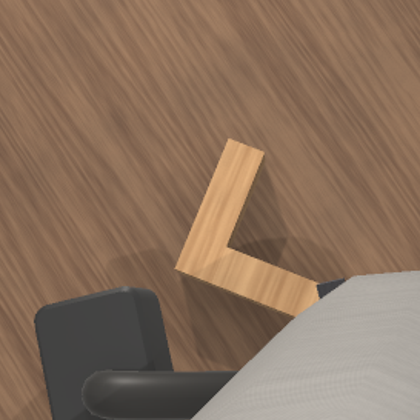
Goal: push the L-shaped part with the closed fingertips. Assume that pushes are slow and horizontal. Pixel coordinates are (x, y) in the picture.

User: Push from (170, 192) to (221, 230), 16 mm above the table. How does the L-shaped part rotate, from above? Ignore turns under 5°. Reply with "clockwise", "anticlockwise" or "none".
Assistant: none
